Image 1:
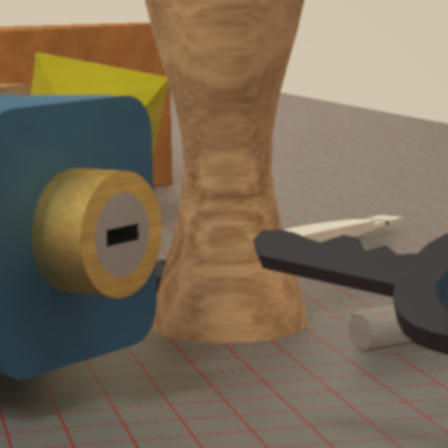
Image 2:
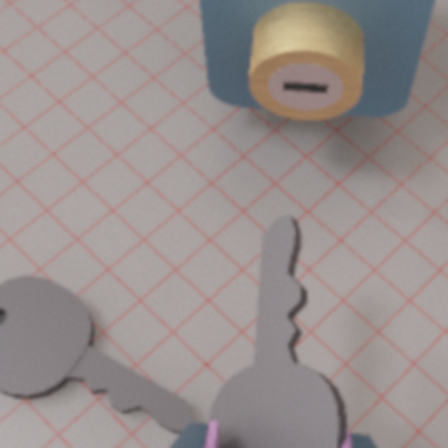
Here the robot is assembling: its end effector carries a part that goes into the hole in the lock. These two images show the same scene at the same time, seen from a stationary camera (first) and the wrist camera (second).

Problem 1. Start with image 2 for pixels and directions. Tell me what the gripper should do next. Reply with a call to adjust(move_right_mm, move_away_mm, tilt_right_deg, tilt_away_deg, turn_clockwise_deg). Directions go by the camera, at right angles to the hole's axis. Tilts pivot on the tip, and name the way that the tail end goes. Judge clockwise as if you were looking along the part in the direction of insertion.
adjust(1.7, 1.2, -1, -6, 29)
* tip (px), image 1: (258, 241)
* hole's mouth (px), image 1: (122, 234)
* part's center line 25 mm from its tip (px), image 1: (403, 272)
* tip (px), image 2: (287, 218)
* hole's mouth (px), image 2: (305, 87)
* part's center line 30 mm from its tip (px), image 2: (277, 387)
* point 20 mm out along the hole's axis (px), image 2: (299, 178)
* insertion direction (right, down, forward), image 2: [0.05, -0.92, 0.38]
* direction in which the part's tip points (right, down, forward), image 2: [0.05, -0.96, 0.28]
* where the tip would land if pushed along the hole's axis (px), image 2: (297, 82)
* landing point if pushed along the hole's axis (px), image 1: (115, 229)
